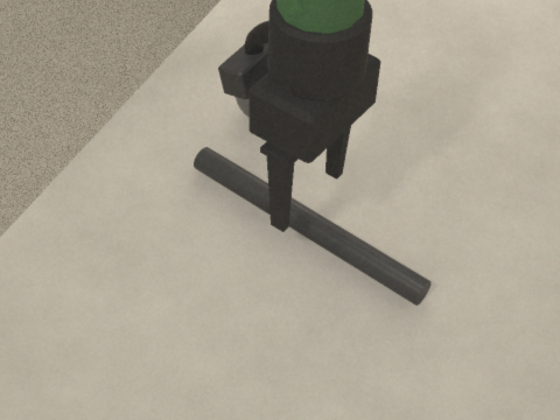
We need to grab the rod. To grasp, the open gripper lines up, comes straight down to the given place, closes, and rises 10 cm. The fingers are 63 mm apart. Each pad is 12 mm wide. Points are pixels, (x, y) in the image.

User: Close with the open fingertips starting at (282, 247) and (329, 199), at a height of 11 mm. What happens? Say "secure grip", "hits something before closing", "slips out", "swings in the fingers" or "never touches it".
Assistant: secure grip
